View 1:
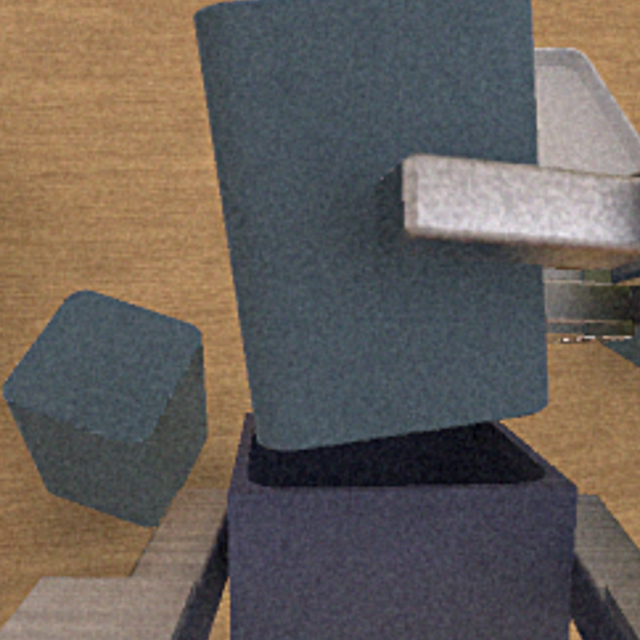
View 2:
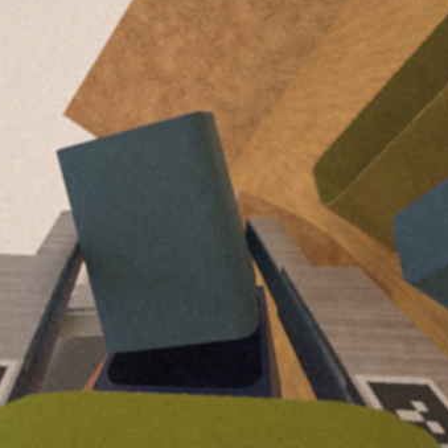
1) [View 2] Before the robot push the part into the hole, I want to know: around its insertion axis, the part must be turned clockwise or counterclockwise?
Clockwise

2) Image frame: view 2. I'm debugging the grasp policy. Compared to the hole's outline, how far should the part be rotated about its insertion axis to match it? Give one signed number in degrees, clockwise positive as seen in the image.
2°

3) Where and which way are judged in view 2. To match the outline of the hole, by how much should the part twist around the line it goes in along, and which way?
Clockwise, 2°.

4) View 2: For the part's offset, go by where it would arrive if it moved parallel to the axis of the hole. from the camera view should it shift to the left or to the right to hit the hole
to the left

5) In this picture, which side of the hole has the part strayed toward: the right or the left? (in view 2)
It has strayed toward the right.

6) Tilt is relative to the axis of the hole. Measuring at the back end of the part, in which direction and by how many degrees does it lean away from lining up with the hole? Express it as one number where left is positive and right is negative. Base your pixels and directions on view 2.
+3°

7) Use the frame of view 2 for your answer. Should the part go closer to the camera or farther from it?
Farther

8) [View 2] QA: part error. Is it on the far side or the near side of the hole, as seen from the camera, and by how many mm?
Near side, 1.1 mm

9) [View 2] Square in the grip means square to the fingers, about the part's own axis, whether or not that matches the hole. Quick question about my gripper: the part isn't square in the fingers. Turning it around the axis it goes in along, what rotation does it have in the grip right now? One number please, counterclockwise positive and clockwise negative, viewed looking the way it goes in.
-14°

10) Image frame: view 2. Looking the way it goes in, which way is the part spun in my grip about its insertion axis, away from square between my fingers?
Clockwise

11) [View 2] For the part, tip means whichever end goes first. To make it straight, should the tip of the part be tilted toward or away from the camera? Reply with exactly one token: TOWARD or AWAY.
AWAY
